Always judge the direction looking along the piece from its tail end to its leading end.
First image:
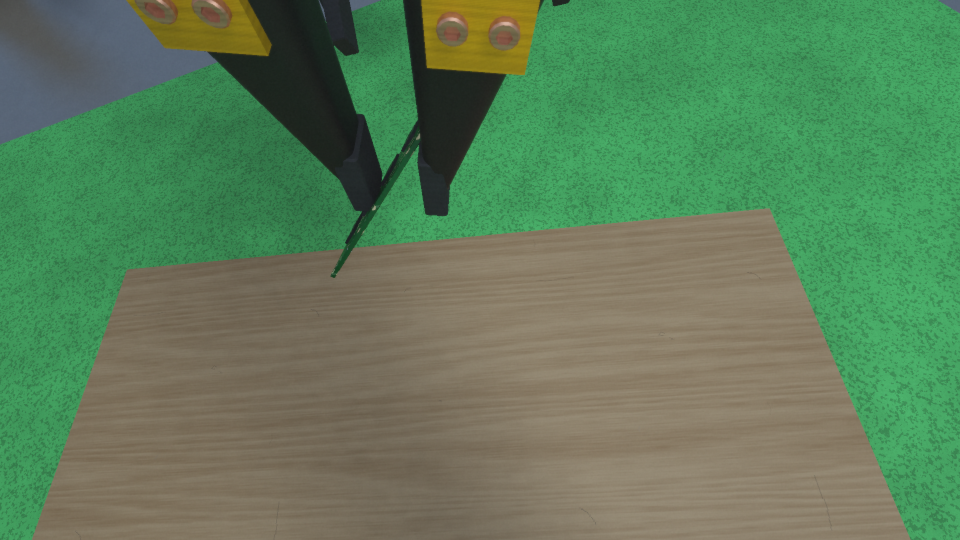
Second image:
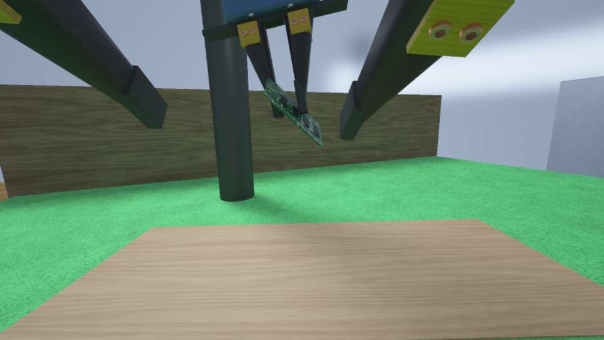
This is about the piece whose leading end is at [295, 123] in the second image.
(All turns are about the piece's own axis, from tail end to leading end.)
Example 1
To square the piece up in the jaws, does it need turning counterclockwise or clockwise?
Counterclockwise
